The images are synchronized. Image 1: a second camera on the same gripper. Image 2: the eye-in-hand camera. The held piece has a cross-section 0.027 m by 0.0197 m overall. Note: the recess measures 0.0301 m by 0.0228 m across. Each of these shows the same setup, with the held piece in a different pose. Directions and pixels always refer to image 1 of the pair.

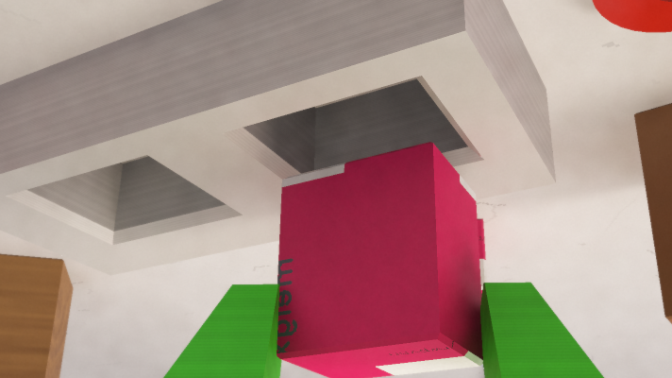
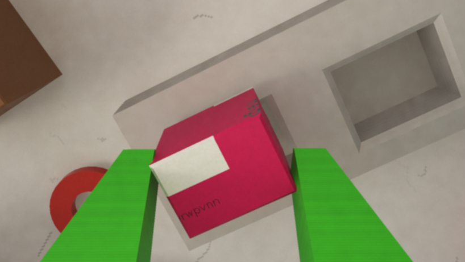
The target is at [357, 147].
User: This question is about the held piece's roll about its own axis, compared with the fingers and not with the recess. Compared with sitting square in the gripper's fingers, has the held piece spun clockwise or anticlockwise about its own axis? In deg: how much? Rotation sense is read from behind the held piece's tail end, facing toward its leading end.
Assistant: anticlockwise, 26 deg
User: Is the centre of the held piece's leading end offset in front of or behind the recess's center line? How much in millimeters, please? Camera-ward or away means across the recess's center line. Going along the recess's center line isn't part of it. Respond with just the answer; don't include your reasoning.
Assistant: behind, 7.4 mm
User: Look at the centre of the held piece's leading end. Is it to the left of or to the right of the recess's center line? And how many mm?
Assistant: right, 3.9 mm
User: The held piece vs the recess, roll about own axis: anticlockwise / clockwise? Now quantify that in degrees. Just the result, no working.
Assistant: 0 deg
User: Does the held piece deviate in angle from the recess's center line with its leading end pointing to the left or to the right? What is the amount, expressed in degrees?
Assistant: 0 deg
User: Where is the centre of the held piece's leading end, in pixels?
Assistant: [380, 183]
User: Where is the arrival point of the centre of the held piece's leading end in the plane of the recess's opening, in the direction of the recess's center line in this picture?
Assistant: [380, 168]
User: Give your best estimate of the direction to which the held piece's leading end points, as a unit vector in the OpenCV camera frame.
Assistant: [0.00, -0.93, 0.37]

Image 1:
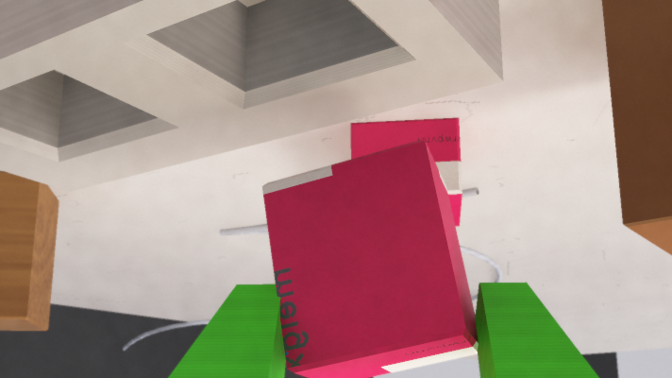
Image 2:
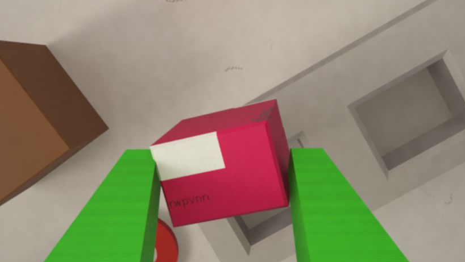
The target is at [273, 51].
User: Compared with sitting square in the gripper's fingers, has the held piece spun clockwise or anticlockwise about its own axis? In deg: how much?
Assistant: anticlockwise, 14 deg
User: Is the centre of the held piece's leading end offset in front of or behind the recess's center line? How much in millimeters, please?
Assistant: behind, 17.6 mm
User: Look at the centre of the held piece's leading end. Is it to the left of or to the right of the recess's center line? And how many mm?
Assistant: right, 13.4 mm
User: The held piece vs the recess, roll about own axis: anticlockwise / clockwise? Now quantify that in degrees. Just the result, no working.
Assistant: clockwise, 16 deg
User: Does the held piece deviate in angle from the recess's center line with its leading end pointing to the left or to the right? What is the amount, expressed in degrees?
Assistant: left, 9 deg
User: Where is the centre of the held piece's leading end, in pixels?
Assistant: [358, 182]
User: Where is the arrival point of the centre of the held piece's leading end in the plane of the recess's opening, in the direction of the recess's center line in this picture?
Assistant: [357, 103]
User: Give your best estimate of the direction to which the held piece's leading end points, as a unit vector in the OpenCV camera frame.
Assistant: [-0.17, -0.93, 0.31]

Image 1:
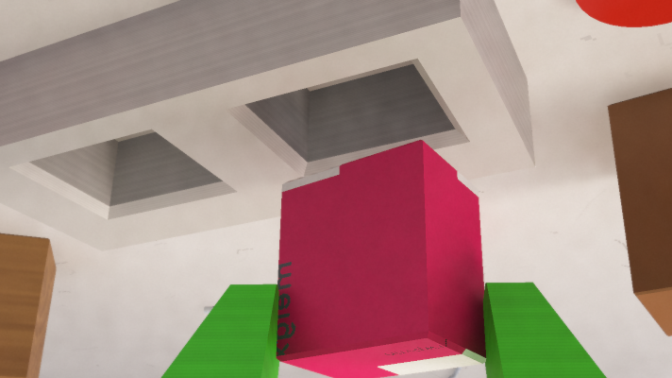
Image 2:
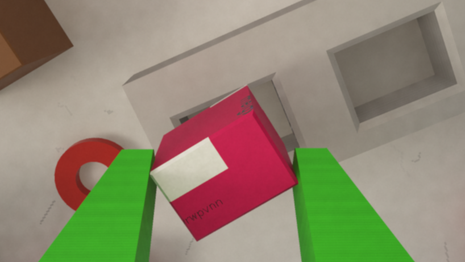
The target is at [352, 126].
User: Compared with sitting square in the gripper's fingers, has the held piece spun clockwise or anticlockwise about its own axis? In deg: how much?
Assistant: anticlockwise, 32 deg
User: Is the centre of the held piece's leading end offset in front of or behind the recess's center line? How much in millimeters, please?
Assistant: behind, 1.9 mm
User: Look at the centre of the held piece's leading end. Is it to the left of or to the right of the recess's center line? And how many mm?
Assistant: right, 4.9 mm
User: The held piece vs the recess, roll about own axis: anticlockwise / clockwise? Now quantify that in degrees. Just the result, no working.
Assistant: anticlockwise, 9 deg
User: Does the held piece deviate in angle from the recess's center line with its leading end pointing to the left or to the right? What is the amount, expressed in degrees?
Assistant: 0 deg
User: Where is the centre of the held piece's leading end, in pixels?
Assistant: [380, 183]
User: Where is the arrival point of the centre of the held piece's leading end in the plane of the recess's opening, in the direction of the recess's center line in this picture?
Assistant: [380, 132]
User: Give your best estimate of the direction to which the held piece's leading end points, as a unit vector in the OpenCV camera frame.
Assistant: [0.00, -0.93, 0.37]

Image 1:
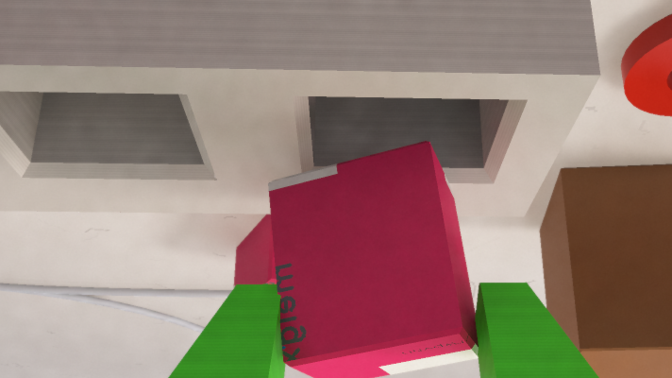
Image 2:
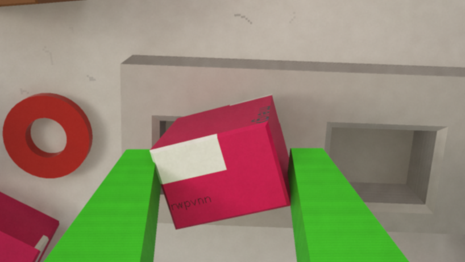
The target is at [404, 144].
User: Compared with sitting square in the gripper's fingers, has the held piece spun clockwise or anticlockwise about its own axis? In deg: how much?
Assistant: anticlockwise, 16 deg
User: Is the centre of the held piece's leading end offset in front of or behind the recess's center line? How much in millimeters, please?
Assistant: behind, 7.8 mm
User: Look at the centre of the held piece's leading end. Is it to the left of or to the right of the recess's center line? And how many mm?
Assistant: left, 6.6 mm
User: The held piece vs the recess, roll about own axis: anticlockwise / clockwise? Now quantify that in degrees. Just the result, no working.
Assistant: anticlockwise, 18 deg
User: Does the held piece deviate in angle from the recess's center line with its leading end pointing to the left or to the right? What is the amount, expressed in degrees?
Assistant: left, 7 deg
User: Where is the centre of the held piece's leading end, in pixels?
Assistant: [364, 183]
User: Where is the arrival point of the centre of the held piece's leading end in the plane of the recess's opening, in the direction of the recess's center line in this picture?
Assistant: [364, 168]
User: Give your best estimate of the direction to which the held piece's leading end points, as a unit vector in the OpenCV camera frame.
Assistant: [-0.13, -0.93, 0.36]

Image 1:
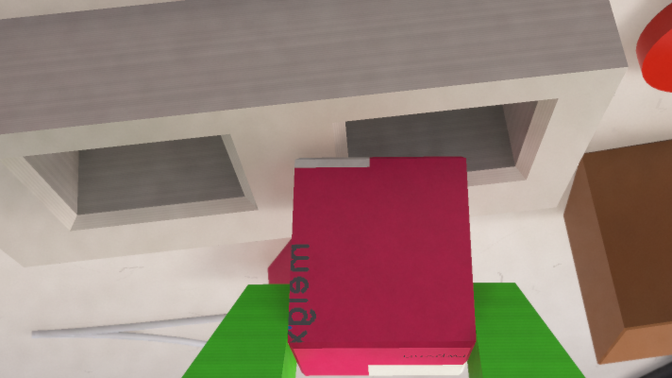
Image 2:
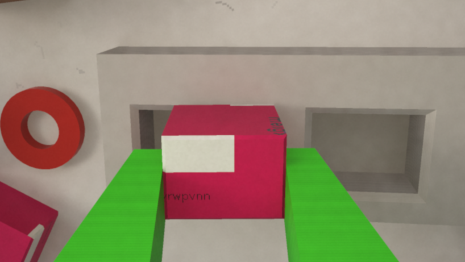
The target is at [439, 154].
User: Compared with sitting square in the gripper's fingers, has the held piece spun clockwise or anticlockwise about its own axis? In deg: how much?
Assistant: 0 deg
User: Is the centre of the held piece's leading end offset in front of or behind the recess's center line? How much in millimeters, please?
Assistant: behind, 3.4 mm
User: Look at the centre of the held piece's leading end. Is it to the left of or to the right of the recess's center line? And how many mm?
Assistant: left, 10.5 mm
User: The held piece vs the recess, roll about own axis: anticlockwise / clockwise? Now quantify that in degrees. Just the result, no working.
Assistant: 0 deg
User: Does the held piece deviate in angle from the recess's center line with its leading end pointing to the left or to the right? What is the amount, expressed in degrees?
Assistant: right, 6 deg
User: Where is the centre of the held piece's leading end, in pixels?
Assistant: [380, 183]
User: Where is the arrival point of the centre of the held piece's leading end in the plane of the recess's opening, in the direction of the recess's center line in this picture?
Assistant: [379, 173]
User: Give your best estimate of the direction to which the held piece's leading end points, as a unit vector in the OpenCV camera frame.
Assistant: [0.00, -0.93, 0.37]
